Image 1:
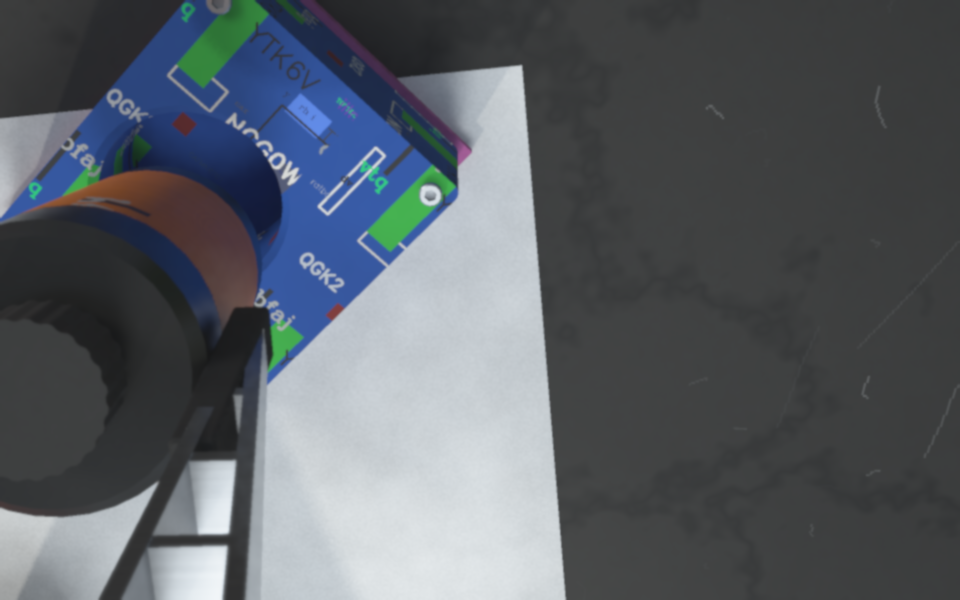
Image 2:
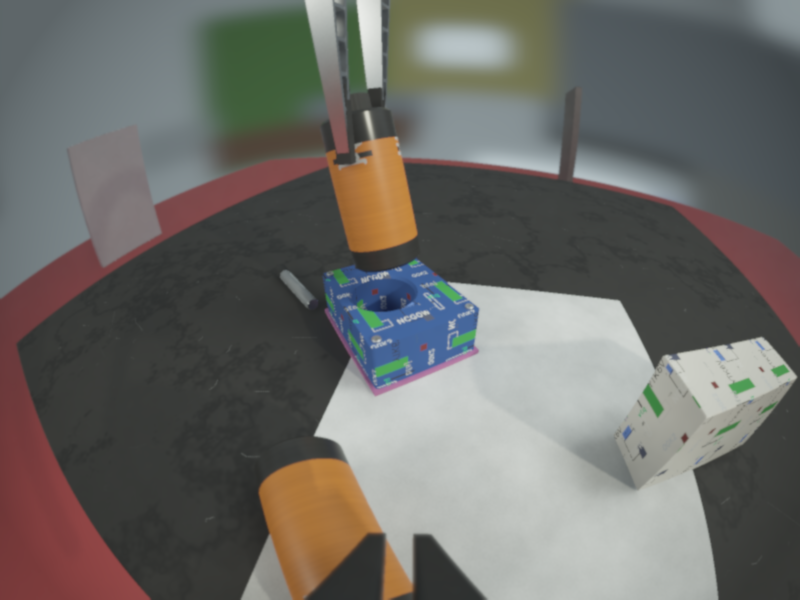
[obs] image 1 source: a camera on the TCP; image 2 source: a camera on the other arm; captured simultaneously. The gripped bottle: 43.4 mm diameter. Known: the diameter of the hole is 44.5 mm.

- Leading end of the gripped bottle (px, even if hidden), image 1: (164, 263)
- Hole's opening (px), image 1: (188, 204)
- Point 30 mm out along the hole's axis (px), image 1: (158, 249)
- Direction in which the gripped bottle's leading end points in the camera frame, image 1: [-0.11, -0.20, 0.97]
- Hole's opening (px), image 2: (382, 291)
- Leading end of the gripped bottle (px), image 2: (387, 260)
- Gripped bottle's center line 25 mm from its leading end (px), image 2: (379, 223)
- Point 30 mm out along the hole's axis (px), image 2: (380, 252)
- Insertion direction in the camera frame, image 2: [0.02, 0.83, 0.56]
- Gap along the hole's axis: 24.9 mm
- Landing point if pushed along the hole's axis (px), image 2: (389, 293)
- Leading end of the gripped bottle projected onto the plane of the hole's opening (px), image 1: (189, 224)
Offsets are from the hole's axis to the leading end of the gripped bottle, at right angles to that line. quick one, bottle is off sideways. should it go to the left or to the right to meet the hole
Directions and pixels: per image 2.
to the left
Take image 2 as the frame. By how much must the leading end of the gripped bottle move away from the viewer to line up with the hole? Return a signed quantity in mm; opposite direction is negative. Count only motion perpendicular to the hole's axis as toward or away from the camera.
2.4
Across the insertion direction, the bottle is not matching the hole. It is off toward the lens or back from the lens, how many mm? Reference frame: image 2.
Toward the lens, 2.4 mm.
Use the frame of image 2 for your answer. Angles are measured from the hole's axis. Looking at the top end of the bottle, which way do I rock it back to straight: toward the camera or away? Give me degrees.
Toward the camera, 9°
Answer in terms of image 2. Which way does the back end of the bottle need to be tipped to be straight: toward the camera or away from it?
The back end needs to be tipped toward the camera.
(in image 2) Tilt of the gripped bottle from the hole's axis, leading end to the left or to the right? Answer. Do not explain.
Right
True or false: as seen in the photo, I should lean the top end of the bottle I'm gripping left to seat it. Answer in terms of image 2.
False
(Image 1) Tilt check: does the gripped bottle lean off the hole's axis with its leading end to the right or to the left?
Left
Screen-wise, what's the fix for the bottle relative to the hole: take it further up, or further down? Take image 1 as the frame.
Take it further up on the screen.
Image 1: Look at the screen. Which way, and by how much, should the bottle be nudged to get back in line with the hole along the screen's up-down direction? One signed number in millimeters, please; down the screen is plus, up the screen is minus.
-5.2 mm
